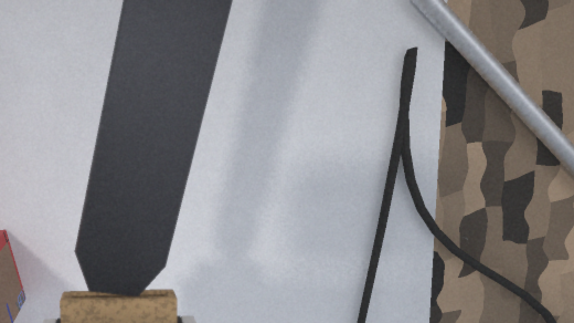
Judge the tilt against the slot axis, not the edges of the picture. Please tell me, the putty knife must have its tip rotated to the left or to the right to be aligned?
To the right.

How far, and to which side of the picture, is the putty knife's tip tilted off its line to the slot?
13° to the left

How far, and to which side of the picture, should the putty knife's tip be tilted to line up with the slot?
13° to the right

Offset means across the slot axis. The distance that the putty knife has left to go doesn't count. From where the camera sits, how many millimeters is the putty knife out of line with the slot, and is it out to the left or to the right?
1.0 mm, to the left

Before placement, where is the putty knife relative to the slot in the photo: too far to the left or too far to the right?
It's too far to the left.

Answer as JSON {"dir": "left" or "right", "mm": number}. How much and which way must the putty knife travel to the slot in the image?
{"dir": "right", "mm": 1.0}

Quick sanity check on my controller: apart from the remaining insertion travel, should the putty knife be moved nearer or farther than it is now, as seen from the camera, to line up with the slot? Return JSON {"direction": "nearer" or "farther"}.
{"direction": "farther"}

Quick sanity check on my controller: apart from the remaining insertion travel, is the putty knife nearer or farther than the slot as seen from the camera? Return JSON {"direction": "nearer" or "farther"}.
{"direction": "nearer"}

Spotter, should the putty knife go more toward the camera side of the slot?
No
